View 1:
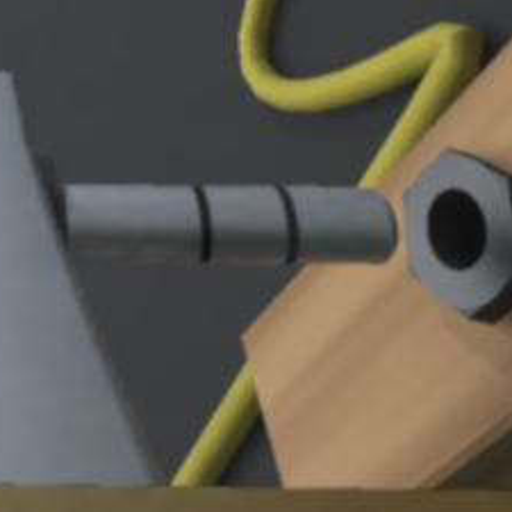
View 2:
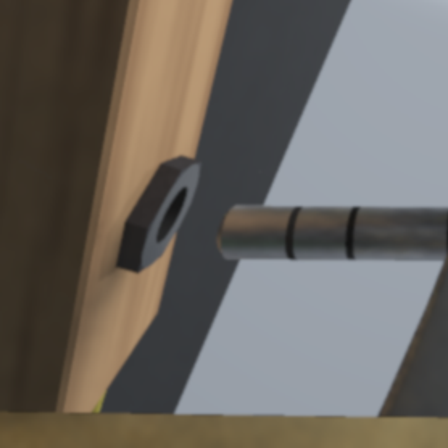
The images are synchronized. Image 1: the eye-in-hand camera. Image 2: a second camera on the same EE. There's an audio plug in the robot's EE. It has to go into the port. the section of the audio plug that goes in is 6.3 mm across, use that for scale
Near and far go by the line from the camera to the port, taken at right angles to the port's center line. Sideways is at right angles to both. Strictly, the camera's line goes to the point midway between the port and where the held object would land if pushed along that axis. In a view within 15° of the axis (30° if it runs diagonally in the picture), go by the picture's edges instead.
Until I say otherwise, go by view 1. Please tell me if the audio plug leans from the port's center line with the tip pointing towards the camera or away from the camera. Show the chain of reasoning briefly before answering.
If it were straight, the audio plug would be seen about 50° from end-on
It's seen about 67° from end-on
Its rear end leans 67 - 50 = 17° away from the camera, so its tip points towards the camera
Answer: towards
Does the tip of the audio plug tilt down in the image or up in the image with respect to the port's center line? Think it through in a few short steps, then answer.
Tip at [387, 225]
20 mm back along its center line: [164, 223]
If it were straight, that would be at [188, 175]
The difference has a component of 55.0 px down in the image
At about 12.08 px/mm, that's 55.0 / 12.08 = 4.6 mm
Its rear end leans asin(4.6 / 20) = 13° that way, so its tip points up in the image
Answer: up
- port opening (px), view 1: [455, 228]
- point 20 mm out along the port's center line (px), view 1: [265, 180]
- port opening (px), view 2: [172, 214]
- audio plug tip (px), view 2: [225, 231]
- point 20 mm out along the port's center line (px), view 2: [319, 260]
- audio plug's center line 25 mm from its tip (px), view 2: [417, 233]
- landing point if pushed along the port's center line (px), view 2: [169, 214]
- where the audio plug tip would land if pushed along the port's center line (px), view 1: [455, 242]
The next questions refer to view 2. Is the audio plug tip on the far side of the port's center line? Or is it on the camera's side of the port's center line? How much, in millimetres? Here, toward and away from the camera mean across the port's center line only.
camera's side, 1.2 mm
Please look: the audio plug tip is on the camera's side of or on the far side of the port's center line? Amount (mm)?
camera's side, 1.2 mm
